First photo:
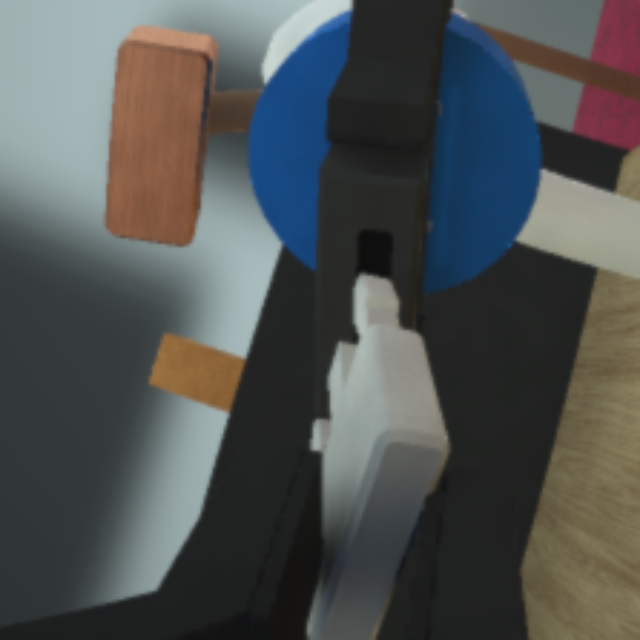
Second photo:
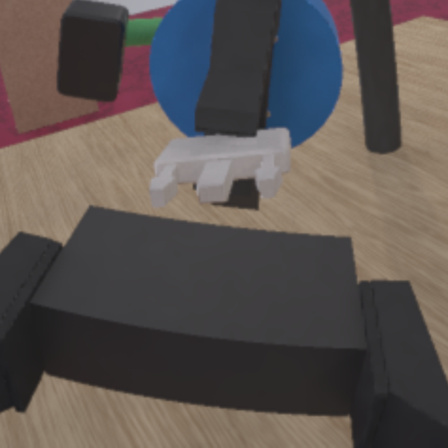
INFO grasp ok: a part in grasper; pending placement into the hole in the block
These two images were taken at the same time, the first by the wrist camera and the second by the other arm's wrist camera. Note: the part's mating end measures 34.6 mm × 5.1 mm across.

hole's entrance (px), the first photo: (371, 317)
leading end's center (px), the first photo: (349, 361)
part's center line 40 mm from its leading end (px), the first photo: (370, 541)
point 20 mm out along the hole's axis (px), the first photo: (360, 376)
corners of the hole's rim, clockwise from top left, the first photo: (358, 228), (393, 232), (384, 397), (352, 394)
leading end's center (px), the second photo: (211, 194)
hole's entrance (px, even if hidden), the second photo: (223, 263)
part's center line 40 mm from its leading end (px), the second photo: (228, 148)
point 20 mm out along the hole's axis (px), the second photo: (233, 213)
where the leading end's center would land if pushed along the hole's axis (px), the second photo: (194, 255)
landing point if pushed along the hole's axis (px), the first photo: (365, 287)
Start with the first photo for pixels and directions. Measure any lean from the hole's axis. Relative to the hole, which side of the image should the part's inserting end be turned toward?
Right
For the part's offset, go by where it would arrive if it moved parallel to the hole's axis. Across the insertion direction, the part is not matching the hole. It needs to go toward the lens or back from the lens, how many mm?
Back from the lens, 6.0 mm.
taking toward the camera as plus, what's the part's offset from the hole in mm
+6.0 mm
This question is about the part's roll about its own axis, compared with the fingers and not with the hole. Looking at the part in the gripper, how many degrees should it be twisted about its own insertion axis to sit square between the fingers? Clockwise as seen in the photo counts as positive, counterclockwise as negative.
-13°
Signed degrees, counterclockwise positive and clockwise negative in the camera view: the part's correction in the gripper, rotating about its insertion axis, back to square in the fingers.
13°
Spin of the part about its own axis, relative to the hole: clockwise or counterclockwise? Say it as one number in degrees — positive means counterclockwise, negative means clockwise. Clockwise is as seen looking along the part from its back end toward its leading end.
-13
